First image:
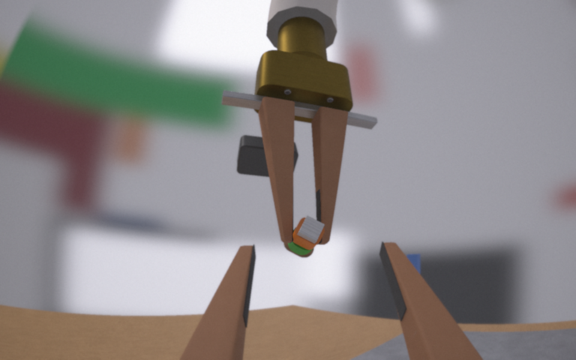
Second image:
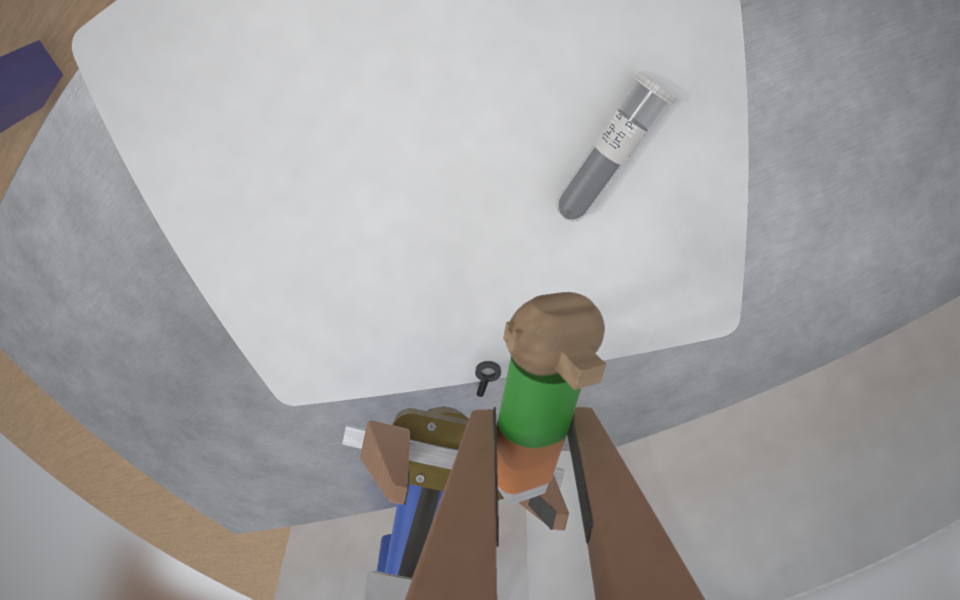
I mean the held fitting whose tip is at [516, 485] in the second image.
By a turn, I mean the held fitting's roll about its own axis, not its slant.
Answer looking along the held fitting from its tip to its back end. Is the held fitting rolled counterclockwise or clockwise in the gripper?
Clockwise

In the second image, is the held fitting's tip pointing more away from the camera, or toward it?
Away

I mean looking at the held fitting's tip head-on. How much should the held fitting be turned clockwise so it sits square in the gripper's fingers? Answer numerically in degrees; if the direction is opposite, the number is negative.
-27

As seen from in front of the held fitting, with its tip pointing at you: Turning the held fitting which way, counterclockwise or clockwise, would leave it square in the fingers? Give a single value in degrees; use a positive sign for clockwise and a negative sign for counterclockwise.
-27
